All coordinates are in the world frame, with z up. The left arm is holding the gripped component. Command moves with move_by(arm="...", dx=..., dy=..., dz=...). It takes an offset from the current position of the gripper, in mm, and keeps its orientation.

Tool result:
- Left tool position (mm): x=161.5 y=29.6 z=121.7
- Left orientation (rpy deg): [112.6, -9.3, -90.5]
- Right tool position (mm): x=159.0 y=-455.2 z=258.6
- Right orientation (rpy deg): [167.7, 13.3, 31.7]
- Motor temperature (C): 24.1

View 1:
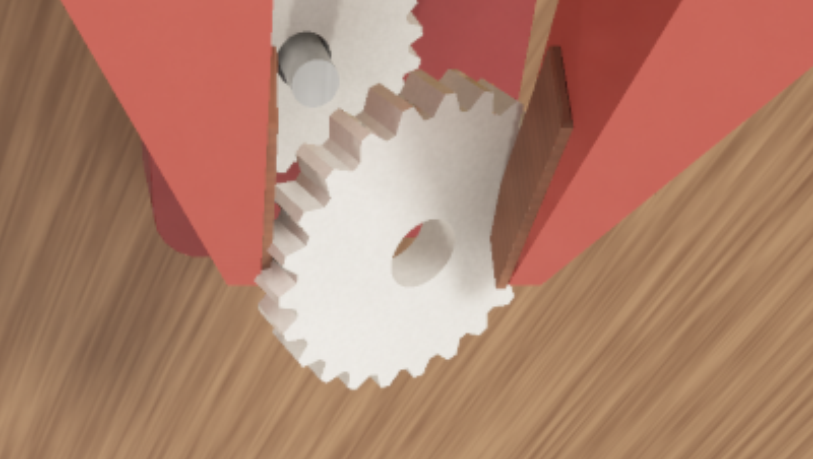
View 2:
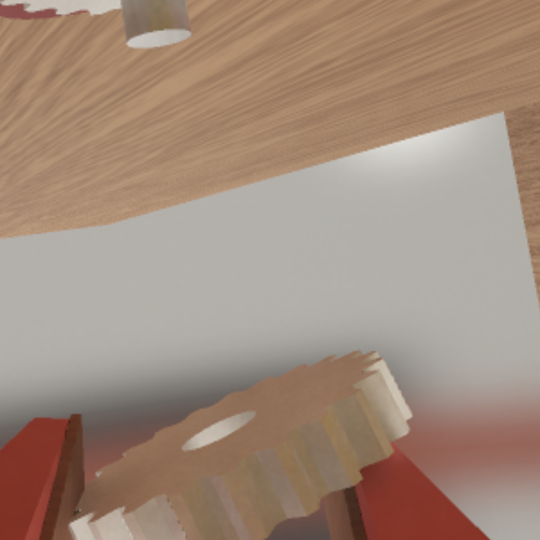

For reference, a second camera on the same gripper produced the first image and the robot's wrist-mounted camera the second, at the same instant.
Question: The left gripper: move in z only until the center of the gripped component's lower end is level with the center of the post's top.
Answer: move_by(arm="left", dx=0.0, dy=0.0, dz=-48.6)
